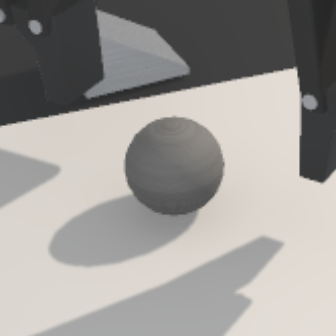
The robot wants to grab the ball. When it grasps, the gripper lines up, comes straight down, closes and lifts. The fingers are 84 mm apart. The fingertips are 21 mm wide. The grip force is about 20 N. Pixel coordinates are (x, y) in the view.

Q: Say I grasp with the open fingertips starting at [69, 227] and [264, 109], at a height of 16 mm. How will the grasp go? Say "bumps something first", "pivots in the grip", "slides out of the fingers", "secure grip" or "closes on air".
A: secure grip
